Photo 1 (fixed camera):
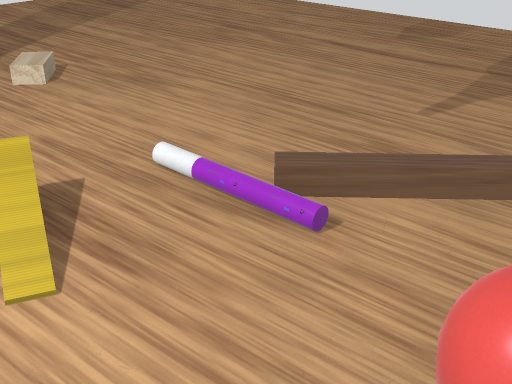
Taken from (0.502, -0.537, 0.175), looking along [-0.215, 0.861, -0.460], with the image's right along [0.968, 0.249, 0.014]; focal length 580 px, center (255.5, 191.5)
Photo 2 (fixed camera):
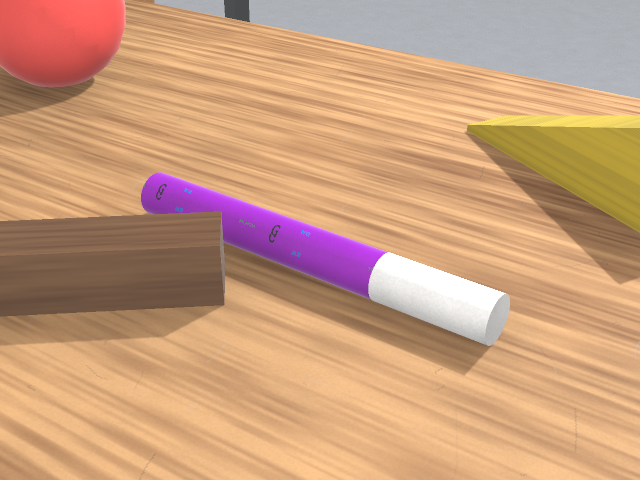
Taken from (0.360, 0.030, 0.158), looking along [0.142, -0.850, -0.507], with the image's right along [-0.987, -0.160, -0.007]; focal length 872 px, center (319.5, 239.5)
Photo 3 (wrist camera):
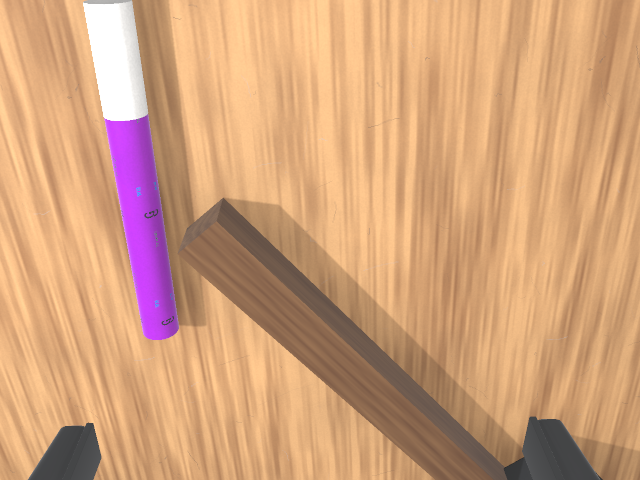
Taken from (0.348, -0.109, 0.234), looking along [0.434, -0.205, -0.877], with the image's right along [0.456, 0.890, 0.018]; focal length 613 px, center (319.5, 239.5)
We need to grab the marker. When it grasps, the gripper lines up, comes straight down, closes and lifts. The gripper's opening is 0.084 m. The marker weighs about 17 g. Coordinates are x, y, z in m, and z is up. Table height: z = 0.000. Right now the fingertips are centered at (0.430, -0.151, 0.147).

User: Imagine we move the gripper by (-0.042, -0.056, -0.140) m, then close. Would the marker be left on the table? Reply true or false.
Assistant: false

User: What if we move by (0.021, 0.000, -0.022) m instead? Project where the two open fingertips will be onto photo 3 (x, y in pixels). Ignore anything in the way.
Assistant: (179, 427) and (524, 422)

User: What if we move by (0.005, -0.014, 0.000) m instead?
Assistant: (56, 479) and (466, 473)

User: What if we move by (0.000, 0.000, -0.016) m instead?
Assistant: (119, 383) and (502, 378)

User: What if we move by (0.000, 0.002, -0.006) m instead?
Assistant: (116, 411) and (525, 406)
